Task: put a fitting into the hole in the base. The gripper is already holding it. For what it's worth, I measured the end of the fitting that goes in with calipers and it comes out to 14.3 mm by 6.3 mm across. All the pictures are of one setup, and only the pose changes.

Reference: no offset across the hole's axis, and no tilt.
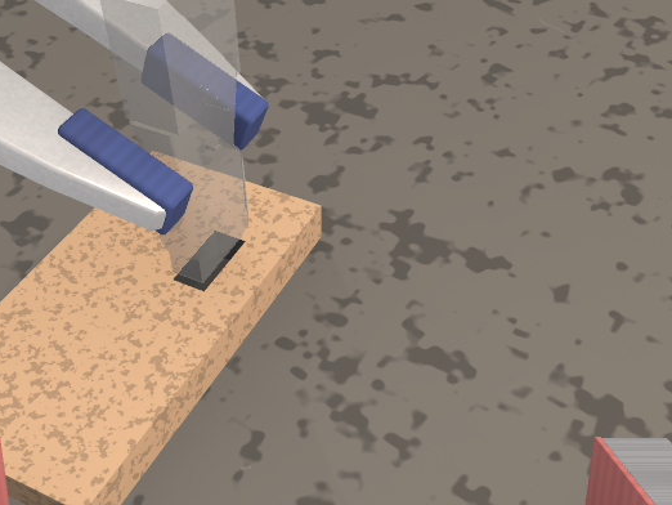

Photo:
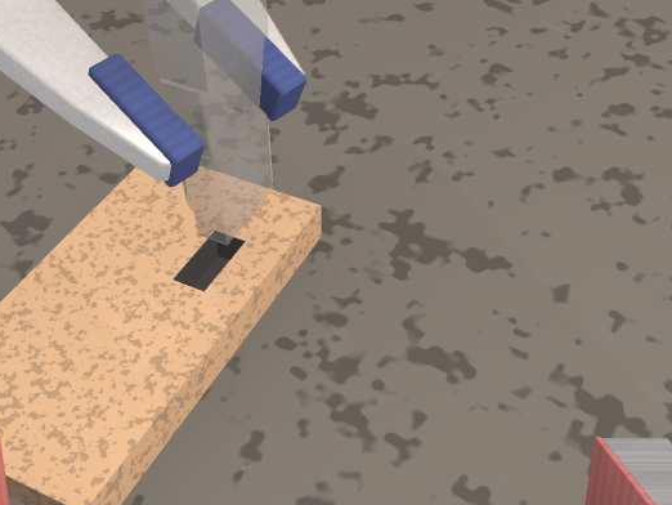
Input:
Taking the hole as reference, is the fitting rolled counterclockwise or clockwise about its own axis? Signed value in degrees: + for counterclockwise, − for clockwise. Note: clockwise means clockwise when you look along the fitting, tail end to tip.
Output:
-1
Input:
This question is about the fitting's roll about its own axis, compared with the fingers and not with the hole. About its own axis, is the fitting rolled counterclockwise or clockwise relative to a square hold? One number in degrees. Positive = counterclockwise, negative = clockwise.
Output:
+14
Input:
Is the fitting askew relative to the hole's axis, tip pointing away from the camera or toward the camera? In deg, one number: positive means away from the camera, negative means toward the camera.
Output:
0
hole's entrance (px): (209, 260)
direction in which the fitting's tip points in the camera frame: [0.03, 0.61, 0.79]
